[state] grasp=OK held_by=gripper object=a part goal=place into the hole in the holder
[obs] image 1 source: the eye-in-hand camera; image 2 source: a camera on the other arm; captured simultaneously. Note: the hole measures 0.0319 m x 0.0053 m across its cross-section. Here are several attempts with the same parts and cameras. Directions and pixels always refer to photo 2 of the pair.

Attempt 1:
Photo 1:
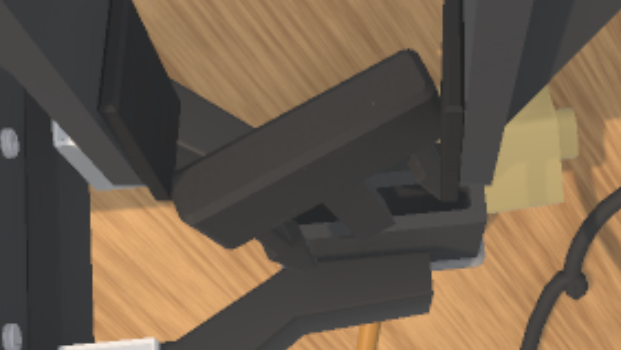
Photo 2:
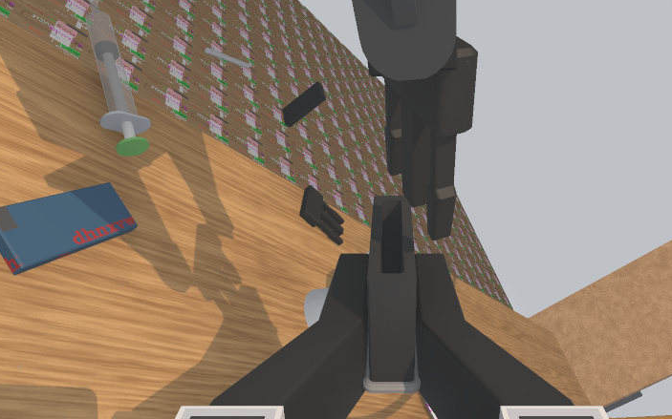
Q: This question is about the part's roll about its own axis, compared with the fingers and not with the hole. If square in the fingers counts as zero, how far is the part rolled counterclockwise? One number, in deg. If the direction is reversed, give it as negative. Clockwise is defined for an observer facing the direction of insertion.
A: 26.3
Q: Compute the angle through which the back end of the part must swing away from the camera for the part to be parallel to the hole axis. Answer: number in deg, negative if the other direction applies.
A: 10.4
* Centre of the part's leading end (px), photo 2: [416, 199]
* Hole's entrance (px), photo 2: [391, 231]

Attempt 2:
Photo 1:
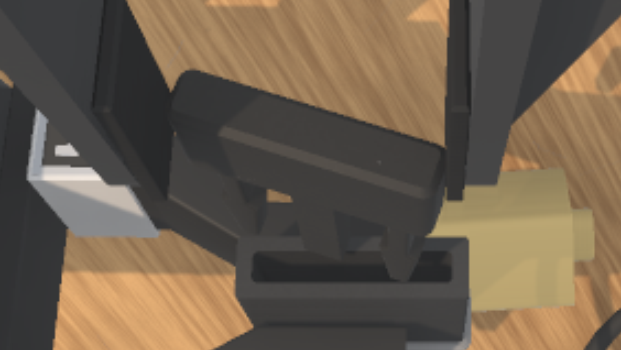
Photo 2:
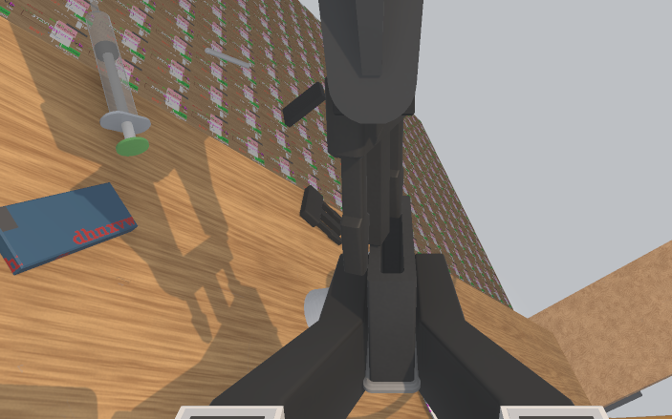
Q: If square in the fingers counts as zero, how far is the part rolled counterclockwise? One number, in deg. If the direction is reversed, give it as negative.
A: -18.1
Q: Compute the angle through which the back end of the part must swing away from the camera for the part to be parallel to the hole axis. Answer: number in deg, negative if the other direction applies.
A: -1.3
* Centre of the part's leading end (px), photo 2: [376, 238]
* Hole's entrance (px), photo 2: [391, 231]
